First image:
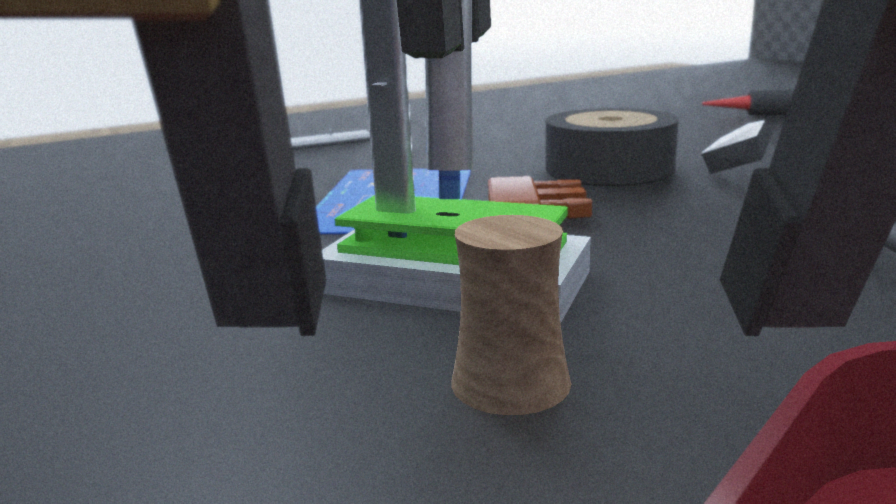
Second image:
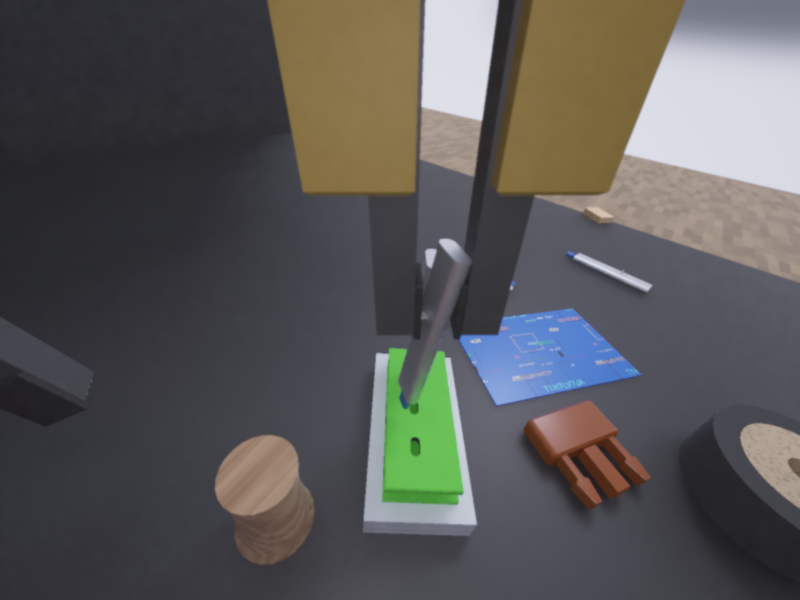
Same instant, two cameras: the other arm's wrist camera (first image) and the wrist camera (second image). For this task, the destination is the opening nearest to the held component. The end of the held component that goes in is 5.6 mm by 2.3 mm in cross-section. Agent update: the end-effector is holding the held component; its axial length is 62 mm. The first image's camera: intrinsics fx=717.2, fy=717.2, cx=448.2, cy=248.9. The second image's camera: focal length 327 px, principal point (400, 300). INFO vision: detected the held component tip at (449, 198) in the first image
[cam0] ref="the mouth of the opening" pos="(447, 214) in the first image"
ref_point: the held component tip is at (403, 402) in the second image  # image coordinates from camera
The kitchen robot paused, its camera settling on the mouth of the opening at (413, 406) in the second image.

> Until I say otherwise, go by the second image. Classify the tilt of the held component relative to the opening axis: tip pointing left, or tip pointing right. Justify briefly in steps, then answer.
Tip at (403, 402)
50 mm back along its center line: (442, 289)
If it were straight, that would be at (423, 287)
The difference has a component of 18.5 px right
At about 3.92 px/mm, that's 18.5 / 3.92 = 4.7 mm
Its tail end leans asin(4.7 / 50) = 5° that way, so its tip points left
Answer: Left

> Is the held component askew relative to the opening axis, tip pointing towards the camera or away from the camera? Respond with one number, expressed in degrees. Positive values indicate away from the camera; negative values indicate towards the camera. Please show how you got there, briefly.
If it were straight, the held component would be seen about 35° from end-on
It's seen about 36° from end-on
Its tail end leans 36 - 35 = 1° away from the camera, so its tip points towards the camera
Answer: -1

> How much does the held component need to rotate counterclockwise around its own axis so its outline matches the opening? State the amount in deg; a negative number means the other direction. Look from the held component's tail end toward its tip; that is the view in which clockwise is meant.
-20

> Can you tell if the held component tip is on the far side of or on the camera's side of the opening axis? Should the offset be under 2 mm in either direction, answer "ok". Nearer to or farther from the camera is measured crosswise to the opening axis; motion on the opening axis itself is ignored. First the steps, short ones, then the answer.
The second image: tip at (403, 402), opening at (413, 406)
The first image: tip at (449, 198), opening at (447, 214)
Let g be the gap along the axis, d the offset away from the second image's camera, and s the offset to the right in the second image
s ≈ -3.8 mm
In the second image it looks 0.4 mm out along the axis: 0.57 g + 0.82 d + 0.02 s = 0.4
In the first image it looks 3.9 mm out along the axis: 0.95 g + 0.16 d + 0.25 s = 3.9
Solving: g = 5.7 mm, d = -3.4 mm
Answer: Camera's side

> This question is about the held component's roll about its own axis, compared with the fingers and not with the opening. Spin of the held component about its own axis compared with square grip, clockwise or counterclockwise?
Counterclockwise
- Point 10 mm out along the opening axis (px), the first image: (445, 177)
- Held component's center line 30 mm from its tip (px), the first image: (448, 76)
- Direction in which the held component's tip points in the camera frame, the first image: [0.01, 0.97, 0.26]
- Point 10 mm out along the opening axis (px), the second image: (417, 389)
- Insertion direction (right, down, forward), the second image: [-0.09, 0.78, 0.62]
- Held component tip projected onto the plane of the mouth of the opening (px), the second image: (402, 412)
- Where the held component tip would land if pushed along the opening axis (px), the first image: (450, 219)

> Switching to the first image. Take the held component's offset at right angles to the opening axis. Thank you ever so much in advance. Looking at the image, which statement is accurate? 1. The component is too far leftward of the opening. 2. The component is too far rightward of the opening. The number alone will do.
2
